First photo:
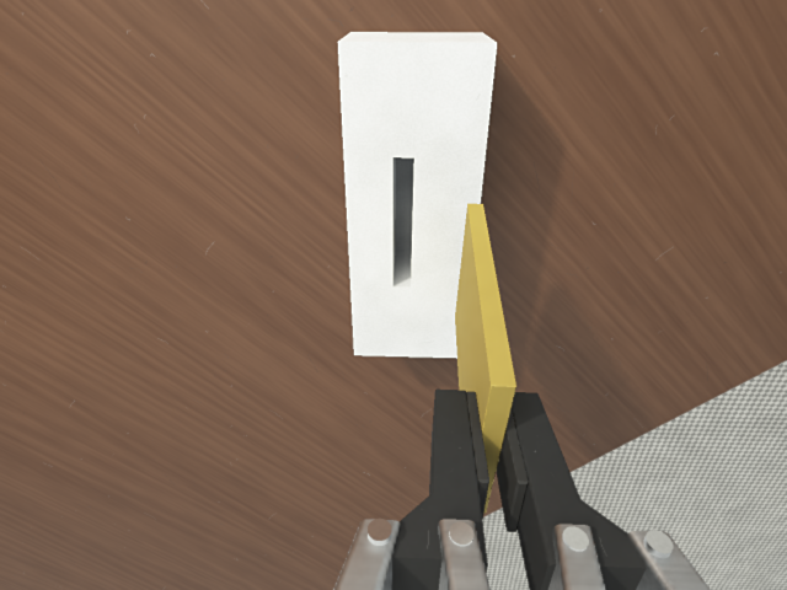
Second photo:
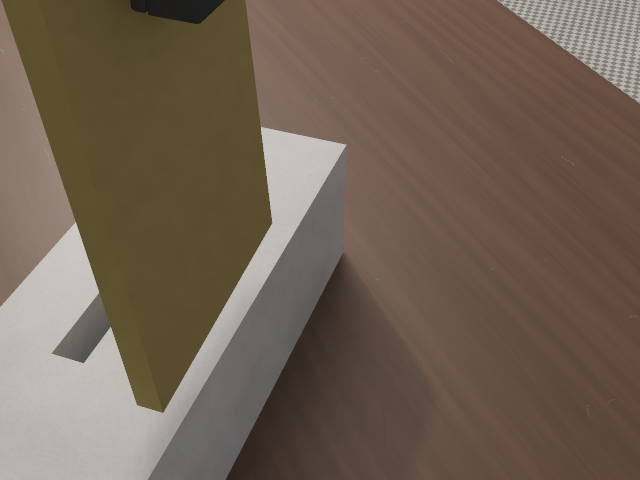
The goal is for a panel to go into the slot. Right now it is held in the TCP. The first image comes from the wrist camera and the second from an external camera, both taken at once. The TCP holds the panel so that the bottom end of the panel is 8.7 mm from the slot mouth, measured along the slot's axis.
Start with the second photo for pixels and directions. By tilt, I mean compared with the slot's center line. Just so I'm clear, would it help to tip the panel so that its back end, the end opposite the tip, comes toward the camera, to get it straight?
No
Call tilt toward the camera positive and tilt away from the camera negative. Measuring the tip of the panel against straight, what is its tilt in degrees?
-4°
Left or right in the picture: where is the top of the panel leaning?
Left
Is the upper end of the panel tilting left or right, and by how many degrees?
Left, 4 degrees
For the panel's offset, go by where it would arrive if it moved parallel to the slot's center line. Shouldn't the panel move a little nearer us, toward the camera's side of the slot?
No
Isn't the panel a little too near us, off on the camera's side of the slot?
Yes
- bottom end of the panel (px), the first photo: (467, 264)
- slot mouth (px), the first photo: (402, 227)
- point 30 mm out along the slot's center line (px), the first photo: (400, 264)
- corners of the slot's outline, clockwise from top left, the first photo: (393, 157), (414, 157), (410, 287), (392, 286)
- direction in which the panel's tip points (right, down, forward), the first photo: [0.06, -0.61, 0.79]
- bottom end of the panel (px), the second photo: (210, 306)
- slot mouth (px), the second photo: (132, 272)
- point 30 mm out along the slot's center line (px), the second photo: (113, 165)
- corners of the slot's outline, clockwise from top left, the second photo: (172, 198), (200, 205), (83, 363), (51, 353)
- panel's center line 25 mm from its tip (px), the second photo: (192, 218)
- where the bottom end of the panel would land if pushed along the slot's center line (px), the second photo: (213, 336)
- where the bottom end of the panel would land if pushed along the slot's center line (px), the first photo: (465, 254)
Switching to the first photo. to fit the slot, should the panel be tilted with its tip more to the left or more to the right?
left
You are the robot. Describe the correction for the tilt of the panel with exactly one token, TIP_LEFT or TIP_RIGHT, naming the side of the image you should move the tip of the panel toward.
TIP_LEFT
